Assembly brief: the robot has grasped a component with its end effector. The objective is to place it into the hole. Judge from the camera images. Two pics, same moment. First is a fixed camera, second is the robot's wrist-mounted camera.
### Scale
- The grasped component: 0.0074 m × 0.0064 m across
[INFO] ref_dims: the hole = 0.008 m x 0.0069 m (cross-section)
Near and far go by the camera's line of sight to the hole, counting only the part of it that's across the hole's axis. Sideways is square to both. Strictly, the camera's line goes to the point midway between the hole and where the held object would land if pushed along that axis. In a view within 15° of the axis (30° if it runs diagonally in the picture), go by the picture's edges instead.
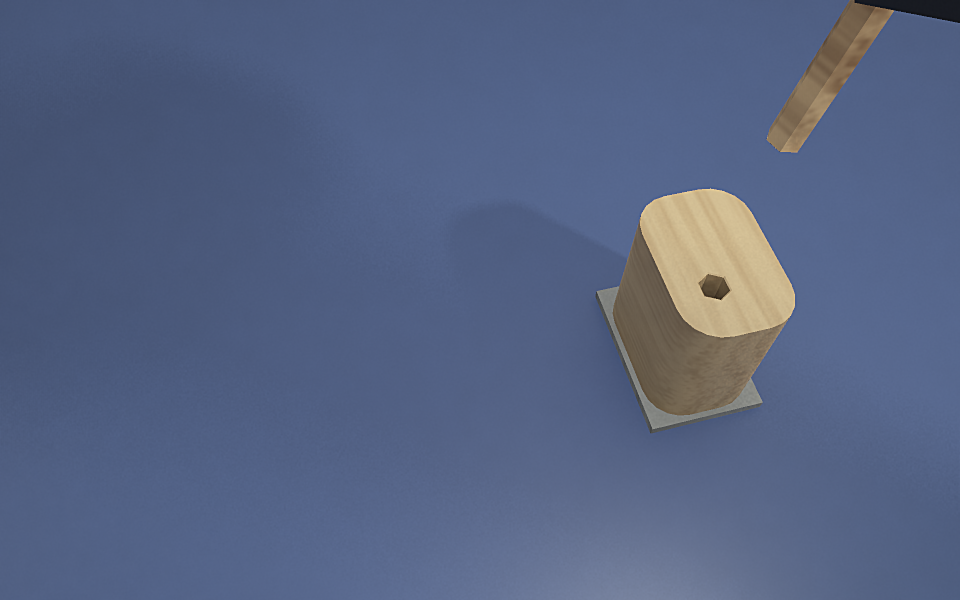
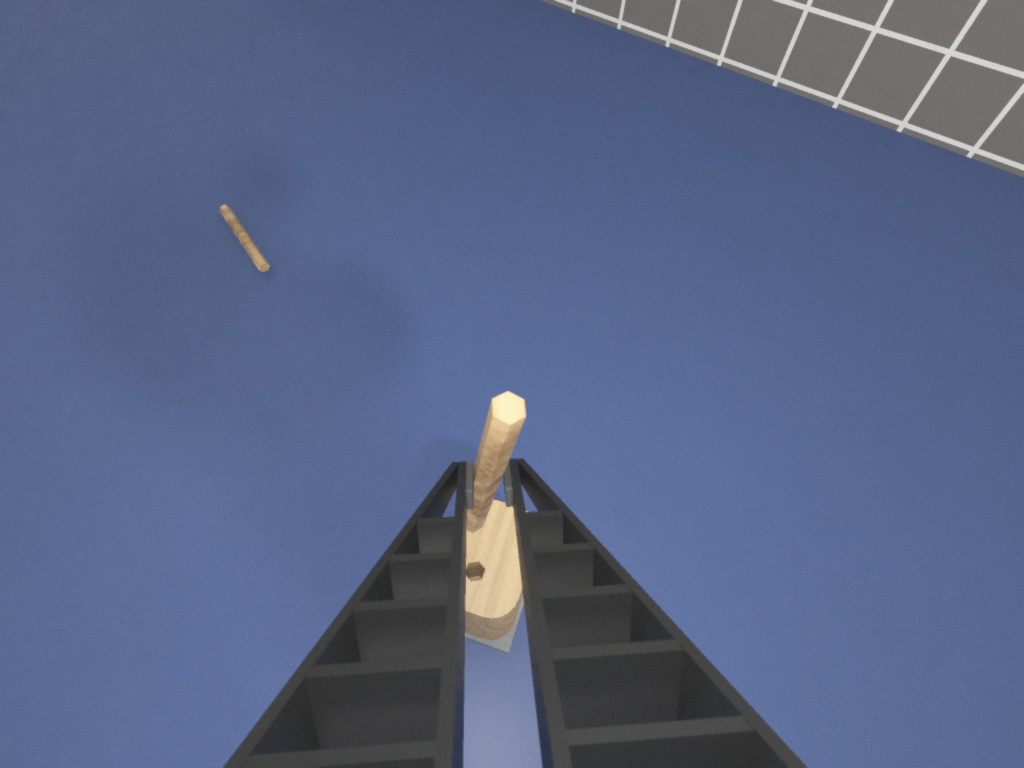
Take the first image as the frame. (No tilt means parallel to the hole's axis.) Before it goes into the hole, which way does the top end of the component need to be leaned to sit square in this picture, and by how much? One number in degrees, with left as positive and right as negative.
6°
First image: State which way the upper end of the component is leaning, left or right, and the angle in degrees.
Right, 6 degrees
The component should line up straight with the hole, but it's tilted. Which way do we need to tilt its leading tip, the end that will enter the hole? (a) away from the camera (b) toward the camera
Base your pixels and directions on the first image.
a
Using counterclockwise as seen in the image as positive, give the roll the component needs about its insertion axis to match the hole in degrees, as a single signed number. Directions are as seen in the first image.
-22
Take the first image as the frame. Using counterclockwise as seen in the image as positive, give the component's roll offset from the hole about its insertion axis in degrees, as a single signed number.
22
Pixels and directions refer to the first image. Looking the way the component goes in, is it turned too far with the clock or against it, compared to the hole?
Against it
